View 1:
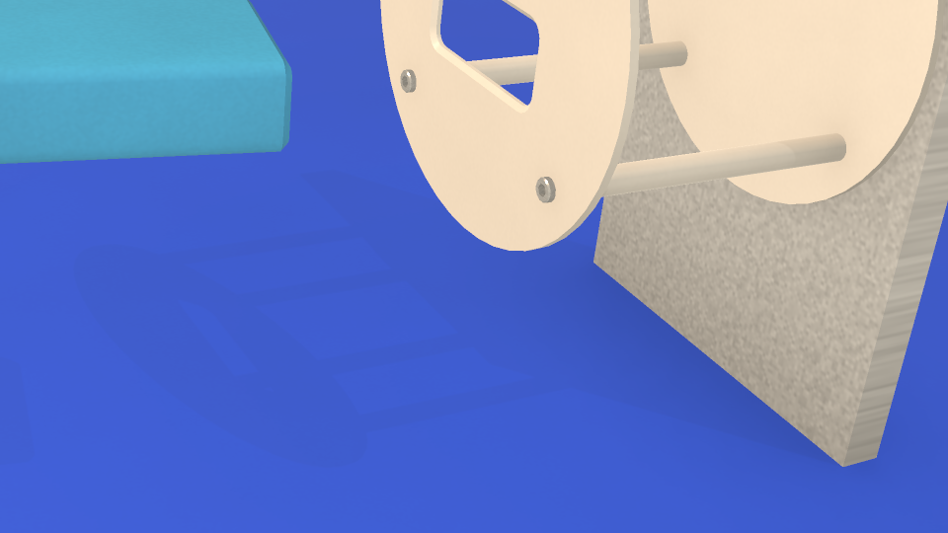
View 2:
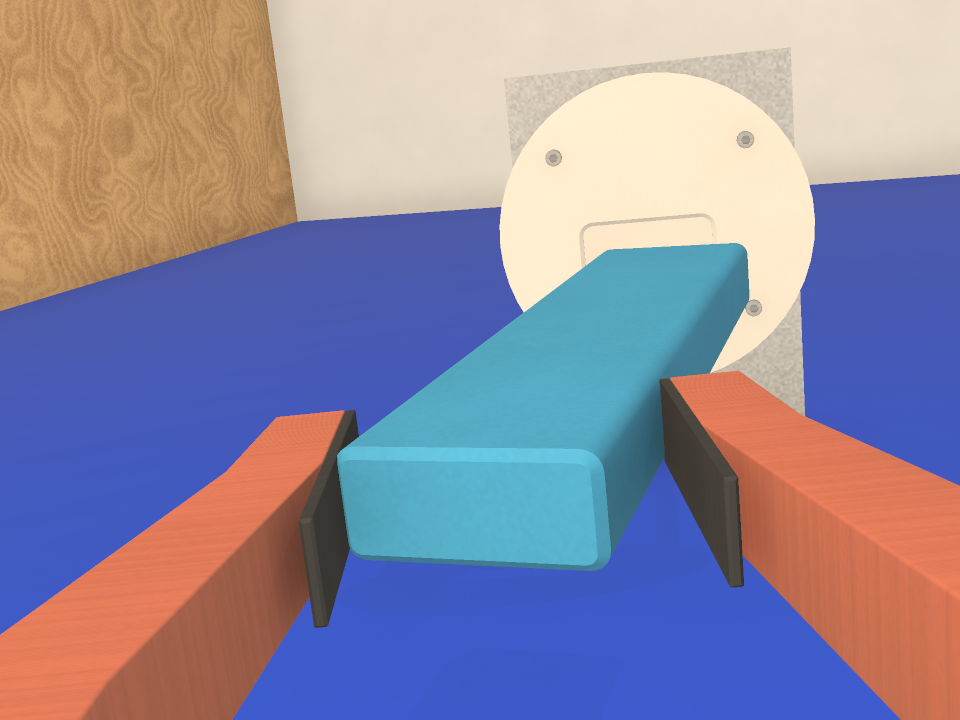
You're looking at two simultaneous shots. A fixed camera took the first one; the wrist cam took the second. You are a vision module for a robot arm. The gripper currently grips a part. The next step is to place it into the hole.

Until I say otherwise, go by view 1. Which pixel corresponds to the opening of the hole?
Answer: [481, 34]
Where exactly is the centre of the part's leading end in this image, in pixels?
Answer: [268, 70]
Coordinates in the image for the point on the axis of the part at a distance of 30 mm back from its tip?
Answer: [64, 75]
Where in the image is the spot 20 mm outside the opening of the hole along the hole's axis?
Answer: [373, 44]
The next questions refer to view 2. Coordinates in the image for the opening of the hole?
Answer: [648, 250]
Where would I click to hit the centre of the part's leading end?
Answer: [674, 277]
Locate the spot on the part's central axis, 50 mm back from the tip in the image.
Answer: [625, 331]
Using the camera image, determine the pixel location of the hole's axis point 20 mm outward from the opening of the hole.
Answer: [647, 262]
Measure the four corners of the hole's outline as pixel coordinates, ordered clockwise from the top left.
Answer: [582, 227], [711, 216], [714, 273], [586, 283]
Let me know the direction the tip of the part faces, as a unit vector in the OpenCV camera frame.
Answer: [0.33, -0.26, 0.91]
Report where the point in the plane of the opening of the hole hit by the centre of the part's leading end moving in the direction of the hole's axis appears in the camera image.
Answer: [671, 249]
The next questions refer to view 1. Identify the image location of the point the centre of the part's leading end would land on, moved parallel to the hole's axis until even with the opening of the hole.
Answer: [499, 48]
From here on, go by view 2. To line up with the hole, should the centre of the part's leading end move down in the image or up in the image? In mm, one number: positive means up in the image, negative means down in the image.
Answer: 0
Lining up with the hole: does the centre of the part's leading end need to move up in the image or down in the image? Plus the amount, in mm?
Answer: 0 mm
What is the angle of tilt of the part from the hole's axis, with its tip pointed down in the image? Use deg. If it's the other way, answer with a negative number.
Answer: -2
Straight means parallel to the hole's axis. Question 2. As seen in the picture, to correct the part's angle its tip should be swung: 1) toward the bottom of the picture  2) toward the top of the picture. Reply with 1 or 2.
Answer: 1
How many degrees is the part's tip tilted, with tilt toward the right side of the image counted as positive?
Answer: 11°
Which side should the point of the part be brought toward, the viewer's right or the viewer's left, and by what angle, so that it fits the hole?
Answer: The viewer's left, 11°
